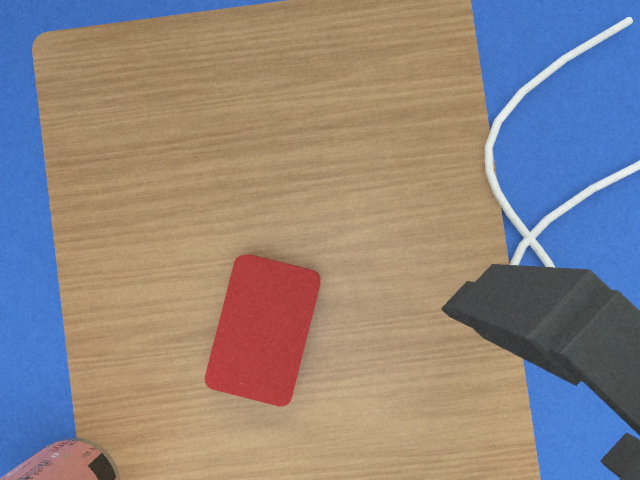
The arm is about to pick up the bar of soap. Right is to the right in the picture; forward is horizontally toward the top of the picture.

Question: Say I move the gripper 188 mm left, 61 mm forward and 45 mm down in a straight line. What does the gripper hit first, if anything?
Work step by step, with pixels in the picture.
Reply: Path of the gripper's tip: (537, 374) to (177, 248)
Height above the table: 96 mm to 51 mm
Nothing is in the way.
Answer: Nothing
